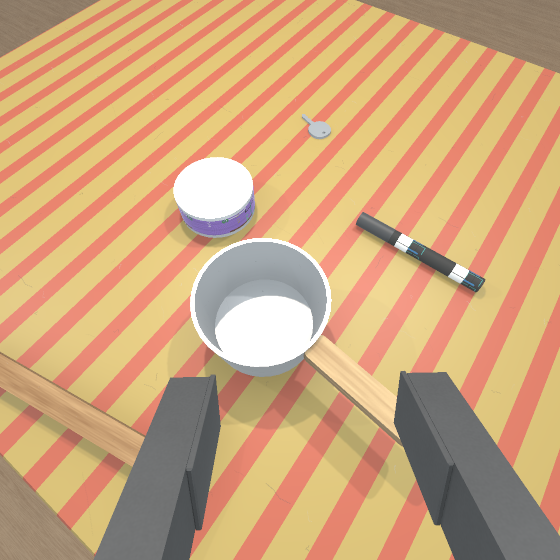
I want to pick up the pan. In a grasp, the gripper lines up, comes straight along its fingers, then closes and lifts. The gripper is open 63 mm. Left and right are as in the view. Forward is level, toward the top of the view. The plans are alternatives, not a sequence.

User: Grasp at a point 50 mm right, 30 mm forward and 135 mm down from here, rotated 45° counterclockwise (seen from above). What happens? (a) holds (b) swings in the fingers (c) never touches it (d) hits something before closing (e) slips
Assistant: e

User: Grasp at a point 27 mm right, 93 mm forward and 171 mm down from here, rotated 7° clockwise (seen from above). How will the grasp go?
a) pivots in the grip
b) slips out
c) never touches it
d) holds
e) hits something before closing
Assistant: e

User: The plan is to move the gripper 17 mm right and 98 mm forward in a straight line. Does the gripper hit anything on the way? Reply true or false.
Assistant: false
